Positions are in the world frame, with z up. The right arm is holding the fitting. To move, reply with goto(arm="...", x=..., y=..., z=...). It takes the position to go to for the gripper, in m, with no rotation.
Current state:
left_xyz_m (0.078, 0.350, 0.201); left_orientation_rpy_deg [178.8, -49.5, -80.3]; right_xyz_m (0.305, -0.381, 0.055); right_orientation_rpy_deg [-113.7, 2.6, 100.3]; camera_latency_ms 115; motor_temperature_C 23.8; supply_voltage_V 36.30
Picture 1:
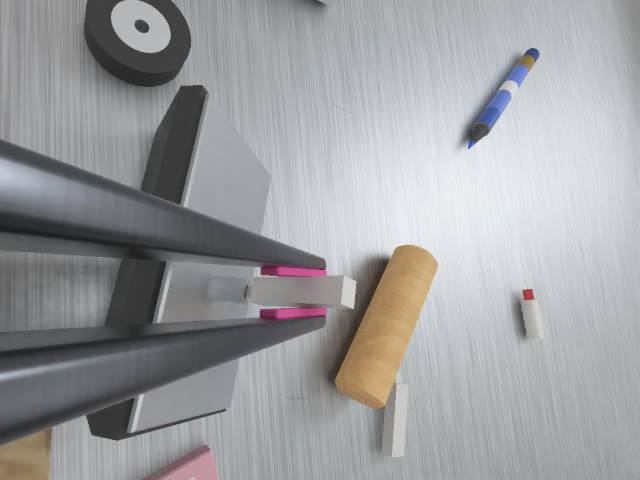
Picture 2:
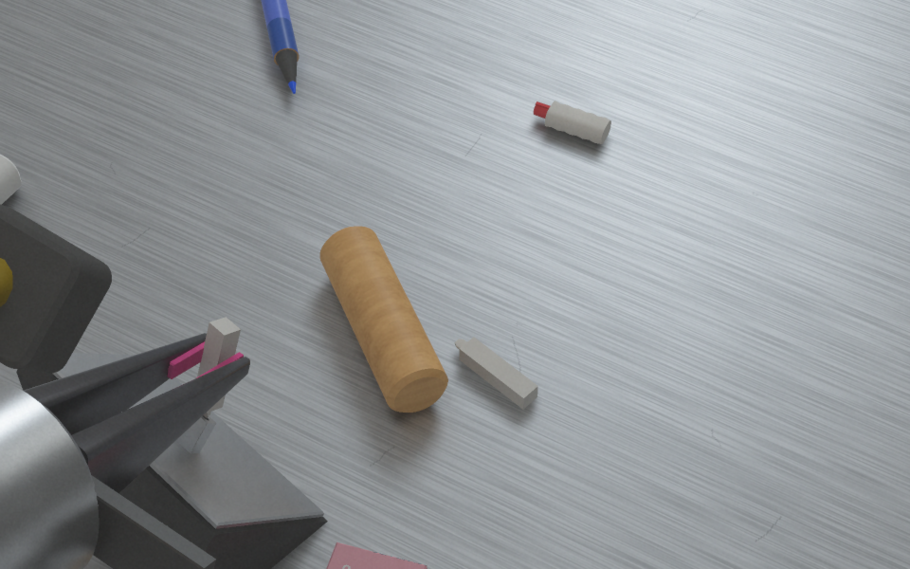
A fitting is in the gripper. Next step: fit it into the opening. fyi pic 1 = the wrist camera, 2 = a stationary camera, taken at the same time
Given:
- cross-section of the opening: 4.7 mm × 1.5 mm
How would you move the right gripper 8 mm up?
goto(arm="right", x=0.305, y=-0.381, z=0.063)

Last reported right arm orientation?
[-113.7, 2.6, 100.3]
